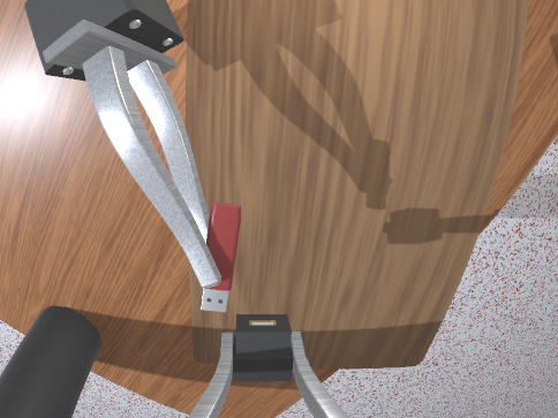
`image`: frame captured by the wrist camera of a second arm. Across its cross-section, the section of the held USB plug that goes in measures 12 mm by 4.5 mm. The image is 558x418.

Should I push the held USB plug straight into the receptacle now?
No. Tilt the held USB plug's back end 8 degrees left, pivoting on its tip. Roll it 3 degrees clockwise, as seen from its back end. Shift the held USB plug 23.0 mm right and 8.7 mm towards the camera. Then guide it straight in.

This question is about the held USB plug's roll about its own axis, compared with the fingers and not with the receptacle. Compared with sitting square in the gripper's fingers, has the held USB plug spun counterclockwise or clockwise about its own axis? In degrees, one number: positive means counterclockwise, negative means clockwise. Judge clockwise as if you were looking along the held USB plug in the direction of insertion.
+15

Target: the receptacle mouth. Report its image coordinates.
(262, 322)

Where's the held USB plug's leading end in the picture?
(213, 309)

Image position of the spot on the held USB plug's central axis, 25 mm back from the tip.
(219, 260)

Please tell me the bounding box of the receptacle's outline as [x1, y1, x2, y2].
[249, 320, 276, 325]

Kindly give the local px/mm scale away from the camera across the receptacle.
1.0

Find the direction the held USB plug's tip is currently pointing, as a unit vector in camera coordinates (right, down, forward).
[-0.14, 0.96, 0.24]

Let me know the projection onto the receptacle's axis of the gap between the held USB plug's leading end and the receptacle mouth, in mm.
2.8

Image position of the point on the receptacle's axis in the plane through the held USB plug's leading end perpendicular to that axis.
(262, 317)

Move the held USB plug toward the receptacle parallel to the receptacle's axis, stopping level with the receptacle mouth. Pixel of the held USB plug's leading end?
(213, 314)

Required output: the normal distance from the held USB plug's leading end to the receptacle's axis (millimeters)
24.6
